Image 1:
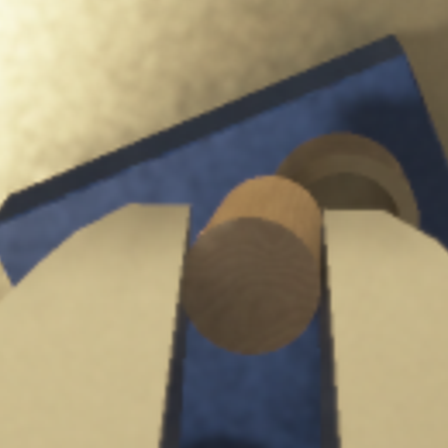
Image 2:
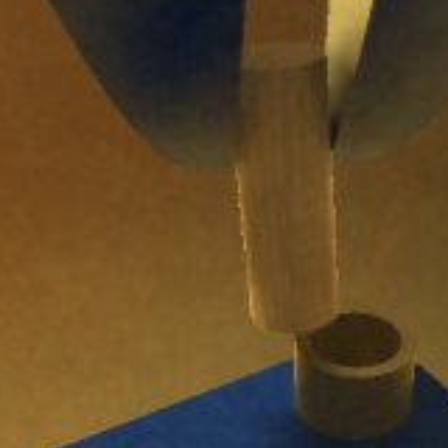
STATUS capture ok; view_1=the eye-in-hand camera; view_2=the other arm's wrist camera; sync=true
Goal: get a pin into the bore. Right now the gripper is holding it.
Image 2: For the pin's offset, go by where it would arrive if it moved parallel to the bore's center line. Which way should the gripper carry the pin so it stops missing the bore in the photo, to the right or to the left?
It should carry it to the right.
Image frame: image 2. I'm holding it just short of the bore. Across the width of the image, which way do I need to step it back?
To the right.
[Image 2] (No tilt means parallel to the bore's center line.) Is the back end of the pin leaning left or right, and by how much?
Left, 5°
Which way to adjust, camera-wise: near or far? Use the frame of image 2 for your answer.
Far.
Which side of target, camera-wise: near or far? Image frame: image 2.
Near.
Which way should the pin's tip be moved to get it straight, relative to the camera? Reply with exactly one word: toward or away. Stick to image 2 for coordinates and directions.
away
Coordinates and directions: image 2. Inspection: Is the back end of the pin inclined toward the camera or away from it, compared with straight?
The back end is inclined 8° away from the camera.
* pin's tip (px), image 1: x=269, y=229
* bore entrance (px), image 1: x=344, y=227
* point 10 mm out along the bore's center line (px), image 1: x=348, y=252
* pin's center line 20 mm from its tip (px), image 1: x=259, y=257
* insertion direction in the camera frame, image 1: [0.04, -0.30, 0.95]
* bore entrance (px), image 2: x=355, y=339
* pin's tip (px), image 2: x=294, y=312
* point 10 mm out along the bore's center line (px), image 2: x=359, y=282
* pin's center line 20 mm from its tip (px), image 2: x=285, y=179
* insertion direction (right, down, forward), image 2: [0.01, 0.71, 0.71]
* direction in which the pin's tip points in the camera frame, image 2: [0.08, 0.80, 0.60]
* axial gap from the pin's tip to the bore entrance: 5 mm
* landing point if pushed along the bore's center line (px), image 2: x=294, y=340
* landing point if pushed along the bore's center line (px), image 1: x=269, y=217
